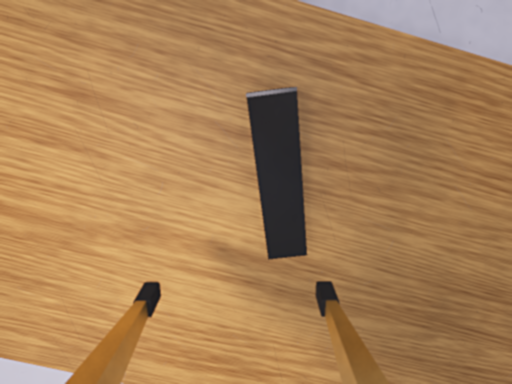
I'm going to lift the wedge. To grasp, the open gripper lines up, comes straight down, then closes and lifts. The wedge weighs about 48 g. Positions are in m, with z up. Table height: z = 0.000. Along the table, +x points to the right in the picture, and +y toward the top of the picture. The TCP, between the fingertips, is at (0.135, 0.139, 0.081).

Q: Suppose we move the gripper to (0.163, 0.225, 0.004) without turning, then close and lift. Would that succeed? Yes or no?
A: Yes

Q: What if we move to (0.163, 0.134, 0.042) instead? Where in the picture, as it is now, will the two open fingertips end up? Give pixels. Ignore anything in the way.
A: (224, 259) and (350, 259)

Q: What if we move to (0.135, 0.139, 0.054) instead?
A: (173, 262) and (307, 262)
